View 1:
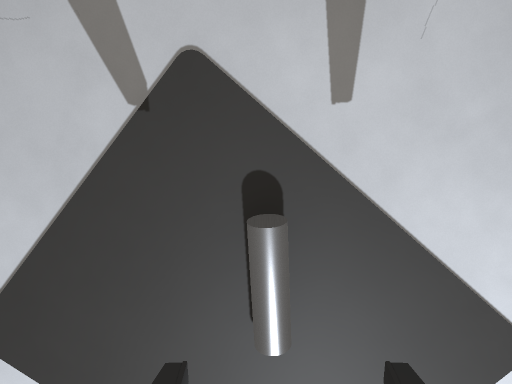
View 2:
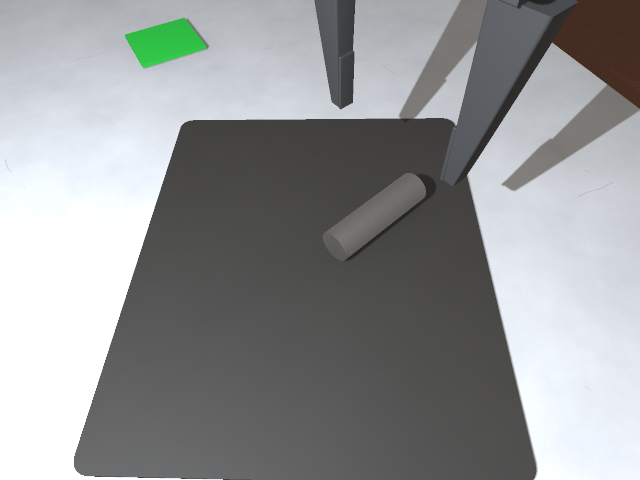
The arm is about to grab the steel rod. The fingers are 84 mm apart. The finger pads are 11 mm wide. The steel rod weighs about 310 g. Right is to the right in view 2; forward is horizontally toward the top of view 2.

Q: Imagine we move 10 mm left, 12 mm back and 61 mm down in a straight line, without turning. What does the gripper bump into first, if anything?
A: Nothing
